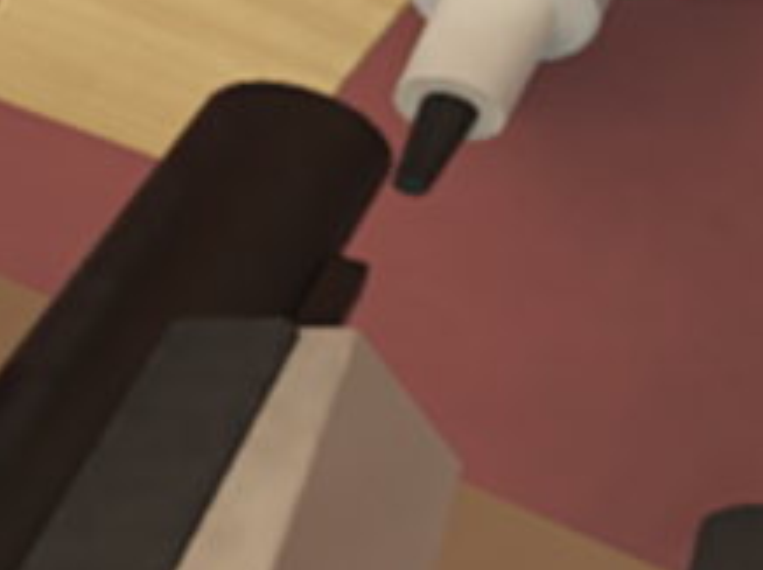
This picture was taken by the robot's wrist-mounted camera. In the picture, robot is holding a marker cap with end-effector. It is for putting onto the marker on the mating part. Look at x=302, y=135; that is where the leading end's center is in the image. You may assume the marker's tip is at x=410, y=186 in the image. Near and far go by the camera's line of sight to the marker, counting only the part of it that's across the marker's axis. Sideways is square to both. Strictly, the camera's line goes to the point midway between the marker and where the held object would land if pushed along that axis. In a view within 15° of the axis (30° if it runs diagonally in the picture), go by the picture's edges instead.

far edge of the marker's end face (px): x=405, y=195
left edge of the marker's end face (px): x=391, y=180
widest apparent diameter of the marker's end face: 40 px
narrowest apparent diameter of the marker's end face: 19 px
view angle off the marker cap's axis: 60°
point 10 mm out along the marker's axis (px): x=349, y=306
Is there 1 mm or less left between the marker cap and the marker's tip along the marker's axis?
yes
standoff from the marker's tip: 0.7 mm
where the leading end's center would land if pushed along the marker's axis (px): x=306, y=127
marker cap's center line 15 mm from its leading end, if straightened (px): x=185, y=328
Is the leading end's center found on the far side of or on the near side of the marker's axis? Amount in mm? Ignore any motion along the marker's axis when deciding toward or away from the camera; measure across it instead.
3.3 mm to the near side
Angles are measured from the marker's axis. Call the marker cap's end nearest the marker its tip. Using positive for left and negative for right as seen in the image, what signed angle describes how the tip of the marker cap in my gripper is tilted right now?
-2°
